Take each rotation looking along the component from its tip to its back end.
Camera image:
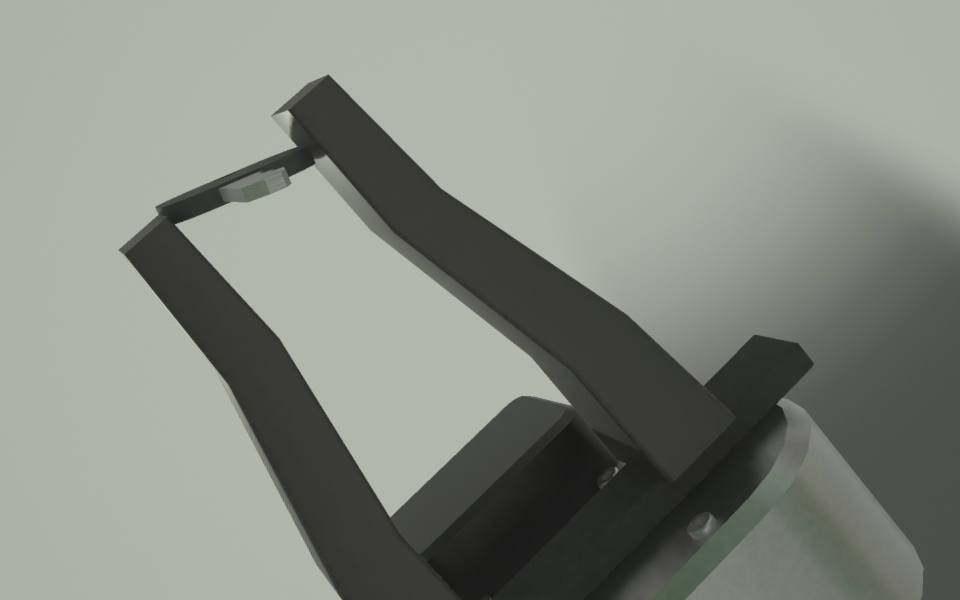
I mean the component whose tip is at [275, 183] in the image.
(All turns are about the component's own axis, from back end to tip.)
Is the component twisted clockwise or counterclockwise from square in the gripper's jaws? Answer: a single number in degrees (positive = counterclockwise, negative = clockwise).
-18

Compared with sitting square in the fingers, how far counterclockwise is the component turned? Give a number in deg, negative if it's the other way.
-18
